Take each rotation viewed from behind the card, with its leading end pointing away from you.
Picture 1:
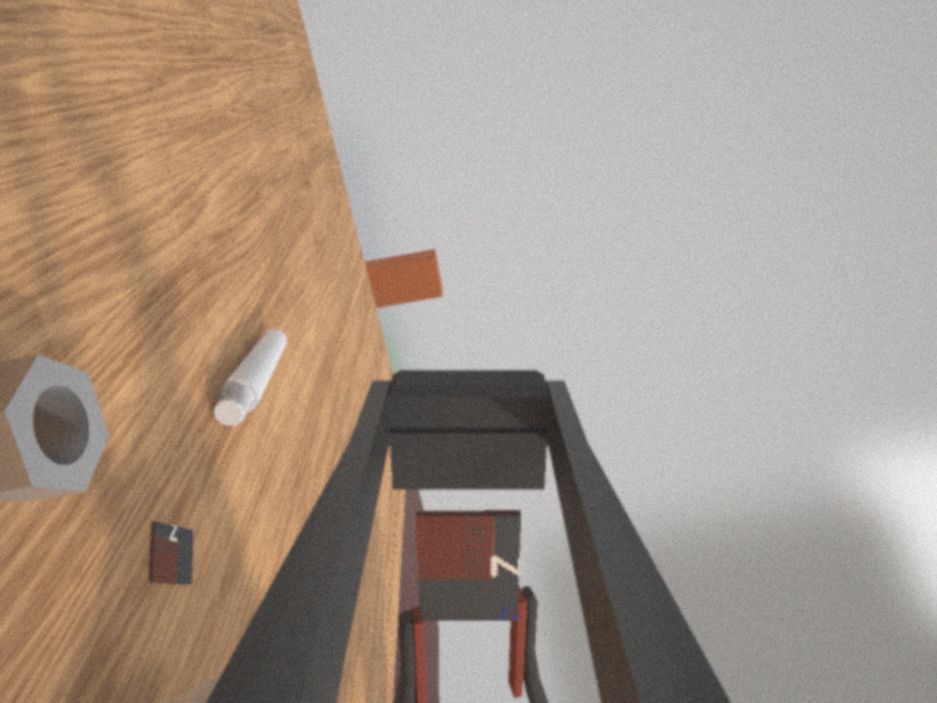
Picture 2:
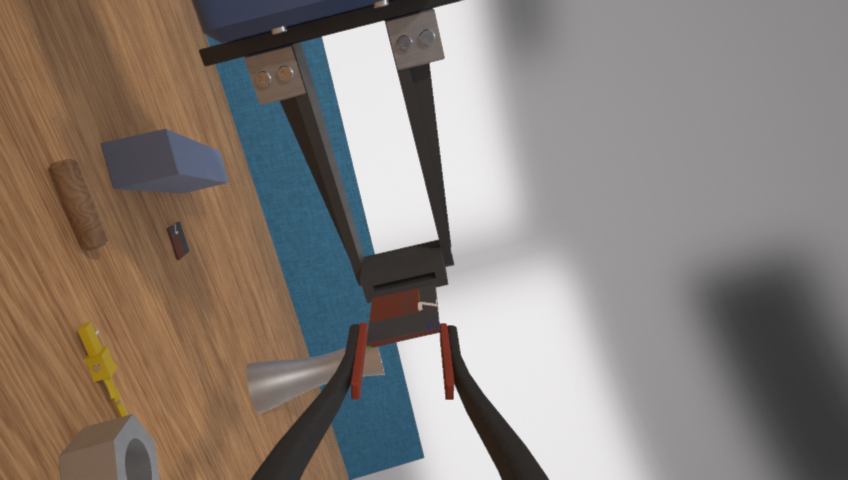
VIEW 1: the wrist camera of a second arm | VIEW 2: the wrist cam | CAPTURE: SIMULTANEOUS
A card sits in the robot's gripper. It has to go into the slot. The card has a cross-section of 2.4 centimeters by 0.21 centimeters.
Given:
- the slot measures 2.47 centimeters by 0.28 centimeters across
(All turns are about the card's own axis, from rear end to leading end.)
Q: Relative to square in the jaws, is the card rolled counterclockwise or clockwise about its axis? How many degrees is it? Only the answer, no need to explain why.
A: counterclockwise, 15°
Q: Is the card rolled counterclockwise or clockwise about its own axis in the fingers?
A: counterclockwise
